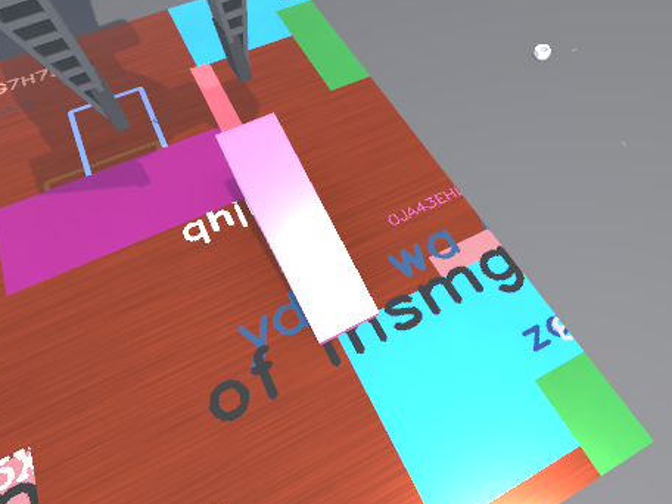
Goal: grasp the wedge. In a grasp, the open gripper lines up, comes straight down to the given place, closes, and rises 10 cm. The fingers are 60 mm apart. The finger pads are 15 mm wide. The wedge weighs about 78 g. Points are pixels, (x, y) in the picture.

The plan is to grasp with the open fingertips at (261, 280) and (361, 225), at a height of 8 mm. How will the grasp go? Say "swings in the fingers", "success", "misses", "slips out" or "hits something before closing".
success
